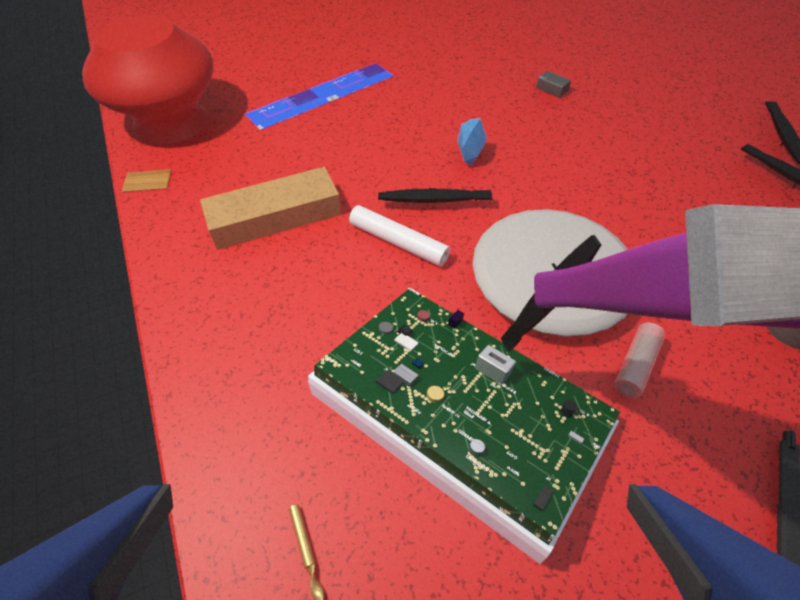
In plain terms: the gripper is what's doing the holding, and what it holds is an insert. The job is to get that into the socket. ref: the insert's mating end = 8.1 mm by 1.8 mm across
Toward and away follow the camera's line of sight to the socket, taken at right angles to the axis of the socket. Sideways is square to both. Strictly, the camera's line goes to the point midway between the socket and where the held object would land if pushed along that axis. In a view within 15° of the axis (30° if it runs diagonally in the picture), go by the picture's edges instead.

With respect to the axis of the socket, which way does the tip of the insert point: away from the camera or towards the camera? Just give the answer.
Away
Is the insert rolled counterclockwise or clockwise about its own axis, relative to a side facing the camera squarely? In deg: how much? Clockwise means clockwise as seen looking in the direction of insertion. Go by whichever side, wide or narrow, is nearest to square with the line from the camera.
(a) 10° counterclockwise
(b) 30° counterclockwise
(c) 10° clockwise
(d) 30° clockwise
d
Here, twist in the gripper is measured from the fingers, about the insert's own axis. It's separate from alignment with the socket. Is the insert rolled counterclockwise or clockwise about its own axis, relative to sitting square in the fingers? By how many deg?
5° counterclockwise
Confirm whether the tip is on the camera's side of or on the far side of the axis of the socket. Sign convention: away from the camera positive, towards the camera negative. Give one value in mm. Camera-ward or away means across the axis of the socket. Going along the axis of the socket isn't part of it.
+2.1
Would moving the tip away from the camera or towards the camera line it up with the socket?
Towards
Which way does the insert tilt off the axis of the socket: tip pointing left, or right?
Left
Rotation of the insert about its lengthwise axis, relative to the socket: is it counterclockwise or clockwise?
Clockwise
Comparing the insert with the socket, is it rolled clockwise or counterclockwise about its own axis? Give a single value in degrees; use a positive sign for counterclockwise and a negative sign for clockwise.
-30
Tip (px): (505, 344)
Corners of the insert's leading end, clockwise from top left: (500, 338), (503, 338), (510, 351), (507, 352)
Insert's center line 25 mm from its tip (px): (530, 315)
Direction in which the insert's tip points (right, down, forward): [-0.30, 0.58, 0.75]
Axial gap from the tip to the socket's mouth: 8.2 mm
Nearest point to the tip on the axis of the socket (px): (501, 346)
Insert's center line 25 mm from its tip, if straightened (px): (519, 307)
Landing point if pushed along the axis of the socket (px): (501, 356)
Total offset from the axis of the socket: 2.5 mm
